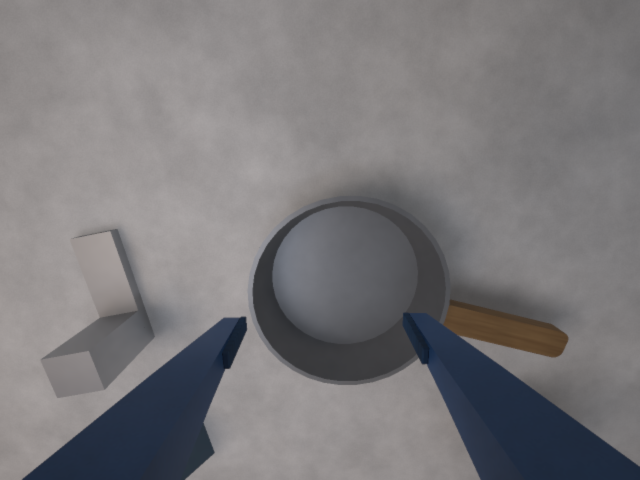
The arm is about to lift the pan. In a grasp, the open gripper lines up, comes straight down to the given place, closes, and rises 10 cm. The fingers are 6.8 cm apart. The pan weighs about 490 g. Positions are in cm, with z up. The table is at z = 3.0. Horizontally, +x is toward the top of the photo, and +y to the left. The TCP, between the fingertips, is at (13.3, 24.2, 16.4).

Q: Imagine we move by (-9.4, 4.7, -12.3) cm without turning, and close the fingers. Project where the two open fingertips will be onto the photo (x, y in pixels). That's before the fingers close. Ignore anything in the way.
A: (230, 353) and (307, 352)

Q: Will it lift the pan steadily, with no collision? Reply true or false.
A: false
